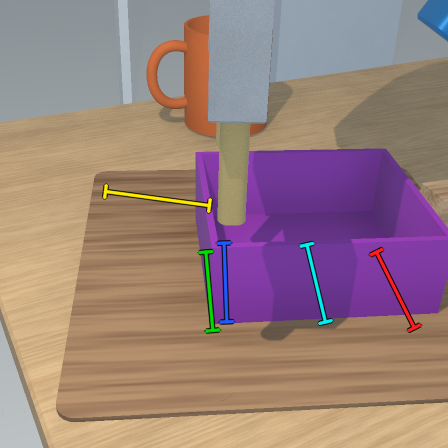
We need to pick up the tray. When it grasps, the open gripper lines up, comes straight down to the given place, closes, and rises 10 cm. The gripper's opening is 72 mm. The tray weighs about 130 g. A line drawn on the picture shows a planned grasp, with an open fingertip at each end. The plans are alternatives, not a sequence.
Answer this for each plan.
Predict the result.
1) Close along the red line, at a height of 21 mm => It's held firmly, and lifts cleanly.
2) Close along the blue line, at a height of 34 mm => It's held firmly, and lifts cleanly.
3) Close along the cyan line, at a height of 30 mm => It's held firmly, and lifts cleanly.
